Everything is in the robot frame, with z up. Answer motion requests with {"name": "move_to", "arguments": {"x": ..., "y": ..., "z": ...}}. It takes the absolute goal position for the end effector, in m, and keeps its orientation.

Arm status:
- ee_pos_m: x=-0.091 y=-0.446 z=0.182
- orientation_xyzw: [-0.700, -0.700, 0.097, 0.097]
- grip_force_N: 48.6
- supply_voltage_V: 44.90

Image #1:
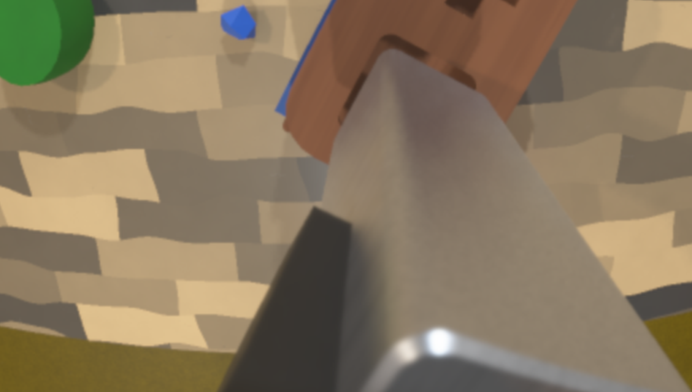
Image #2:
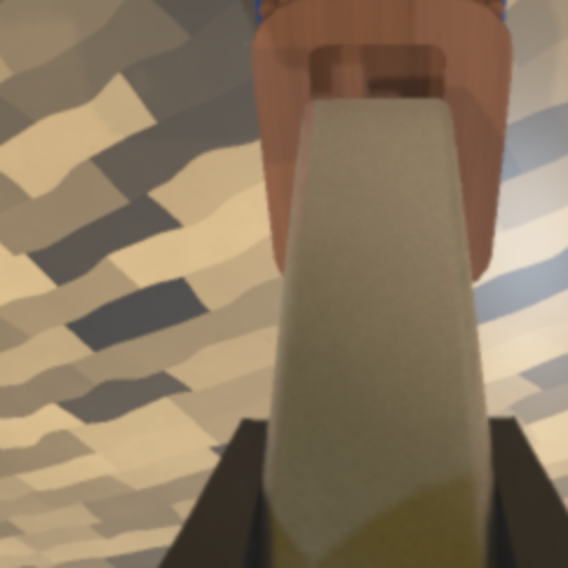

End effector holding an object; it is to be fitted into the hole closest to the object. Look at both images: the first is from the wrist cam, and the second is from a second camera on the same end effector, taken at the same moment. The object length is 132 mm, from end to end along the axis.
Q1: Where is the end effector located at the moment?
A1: x=-0.091 y=-0.446 z=0.182

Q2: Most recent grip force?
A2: 48.6 N

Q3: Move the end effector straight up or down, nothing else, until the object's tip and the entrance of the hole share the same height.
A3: {"name": "move_to", "arguments": {"x": -0.091, "y": -0.446, "z": 0.157}}
